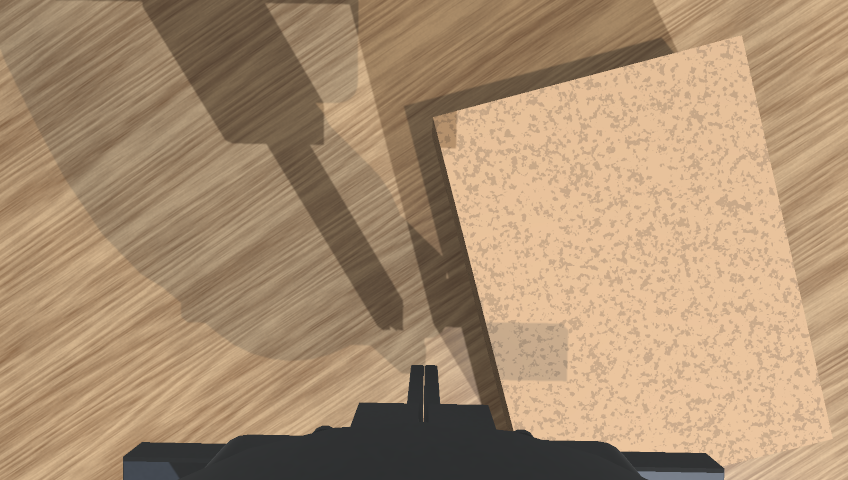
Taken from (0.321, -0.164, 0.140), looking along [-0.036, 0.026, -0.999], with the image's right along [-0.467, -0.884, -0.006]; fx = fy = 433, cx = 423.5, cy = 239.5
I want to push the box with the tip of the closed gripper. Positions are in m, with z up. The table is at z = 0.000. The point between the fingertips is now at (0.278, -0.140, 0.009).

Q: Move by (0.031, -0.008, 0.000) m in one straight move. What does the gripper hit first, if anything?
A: Nothing

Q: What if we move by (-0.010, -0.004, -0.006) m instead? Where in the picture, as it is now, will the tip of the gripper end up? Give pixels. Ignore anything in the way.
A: (449, 395)
